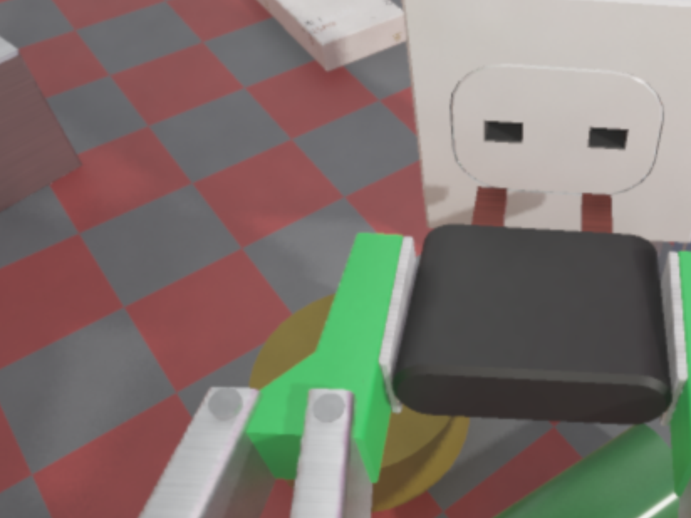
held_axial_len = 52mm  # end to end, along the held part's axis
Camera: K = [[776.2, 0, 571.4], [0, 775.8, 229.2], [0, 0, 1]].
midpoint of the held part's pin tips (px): [544, 196]
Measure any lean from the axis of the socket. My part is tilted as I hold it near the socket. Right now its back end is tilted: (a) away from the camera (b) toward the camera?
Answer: b
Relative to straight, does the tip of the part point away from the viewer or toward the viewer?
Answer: away
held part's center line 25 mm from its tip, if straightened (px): [538, 290]
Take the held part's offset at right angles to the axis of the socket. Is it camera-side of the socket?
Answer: No.
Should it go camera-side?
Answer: Yes.
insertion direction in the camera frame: [0.02, -0.75, 0.66]
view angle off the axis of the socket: 42°
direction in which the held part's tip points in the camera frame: [0.01, -0.67, 0.75]
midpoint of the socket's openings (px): [555, 135]
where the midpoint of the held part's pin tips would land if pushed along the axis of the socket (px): [546, 169]
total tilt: 7°
